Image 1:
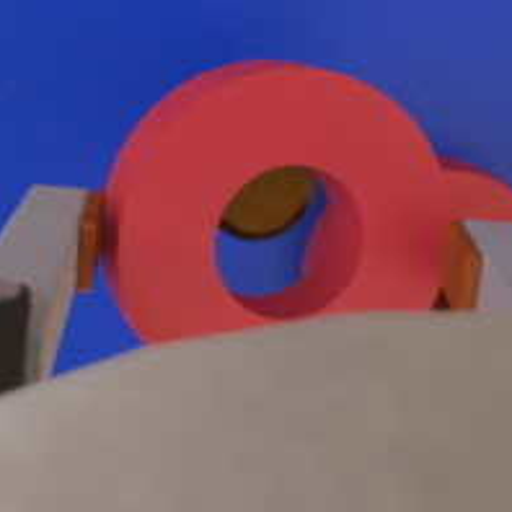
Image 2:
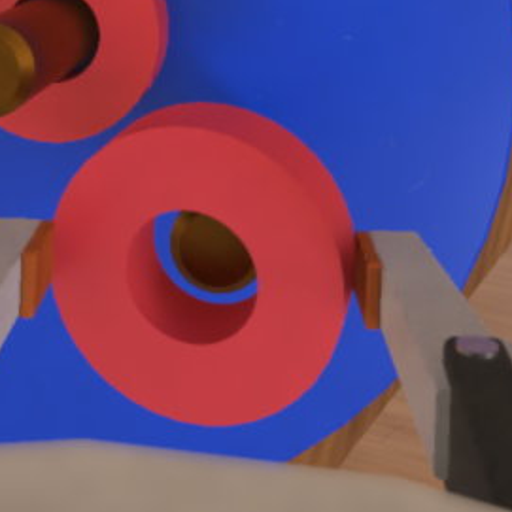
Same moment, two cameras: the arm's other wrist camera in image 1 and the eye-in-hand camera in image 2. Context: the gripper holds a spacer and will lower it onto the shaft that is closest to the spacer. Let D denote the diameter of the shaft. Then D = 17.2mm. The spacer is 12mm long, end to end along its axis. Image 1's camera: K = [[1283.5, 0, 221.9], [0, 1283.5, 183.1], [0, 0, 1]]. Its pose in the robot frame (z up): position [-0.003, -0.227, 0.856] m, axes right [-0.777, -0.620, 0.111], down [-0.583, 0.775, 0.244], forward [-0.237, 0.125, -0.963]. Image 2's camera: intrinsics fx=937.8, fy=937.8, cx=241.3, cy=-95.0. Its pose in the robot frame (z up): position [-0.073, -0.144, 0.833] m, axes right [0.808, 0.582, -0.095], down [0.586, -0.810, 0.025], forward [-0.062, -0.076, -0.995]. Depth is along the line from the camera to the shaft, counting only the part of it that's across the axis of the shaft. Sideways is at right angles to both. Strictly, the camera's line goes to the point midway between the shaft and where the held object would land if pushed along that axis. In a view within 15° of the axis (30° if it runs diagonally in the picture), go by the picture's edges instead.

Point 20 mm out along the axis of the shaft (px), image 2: (201, 301)
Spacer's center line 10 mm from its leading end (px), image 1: (284, 239)
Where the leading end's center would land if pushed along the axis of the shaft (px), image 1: (255, 213)
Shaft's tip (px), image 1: (258, 189)
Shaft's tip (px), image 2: (217, 249)
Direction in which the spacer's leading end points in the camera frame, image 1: [-0.28, -0.17, 0.94]
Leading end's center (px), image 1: (261, 224)
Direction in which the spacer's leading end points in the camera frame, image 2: [0.26, -0.10, 0.96]

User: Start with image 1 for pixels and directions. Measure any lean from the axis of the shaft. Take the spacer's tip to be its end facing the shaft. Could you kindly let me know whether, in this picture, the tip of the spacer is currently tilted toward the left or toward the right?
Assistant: The tip is tilted toward the left.

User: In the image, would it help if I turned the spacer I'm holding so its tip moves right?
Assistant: Yes

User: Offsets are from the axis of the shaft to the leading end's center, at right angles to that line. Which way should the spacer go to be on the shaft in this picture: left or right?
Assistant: right

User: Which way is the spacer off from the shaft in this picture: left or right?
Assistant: left

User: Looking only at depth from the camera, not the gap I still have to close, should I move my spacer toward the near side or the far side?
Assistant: Toward the near side.
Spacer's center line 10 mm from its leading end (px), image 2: (195, 270)
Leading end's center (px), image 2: (214, 241)
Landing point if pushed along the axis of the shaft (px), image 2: (218, 228)
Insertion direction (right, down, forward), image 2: [0.10, -0.03, 1.00]

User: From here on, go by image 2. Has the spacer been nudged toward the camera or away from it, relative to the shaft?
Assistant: Toward it

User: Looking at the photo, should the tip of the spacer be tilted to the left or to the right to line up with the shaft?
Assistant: To the left.

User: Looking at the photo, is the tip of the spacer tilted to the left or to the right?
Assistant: To the right.
